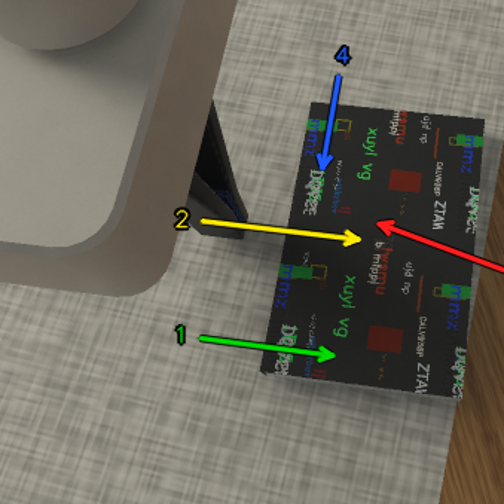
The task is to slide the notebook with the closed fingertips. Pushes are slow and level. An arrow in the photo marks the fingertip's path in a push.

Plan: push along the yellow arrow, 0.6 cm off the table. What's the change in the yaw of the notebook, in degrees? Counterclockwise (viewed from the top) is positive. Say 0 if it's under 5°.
0
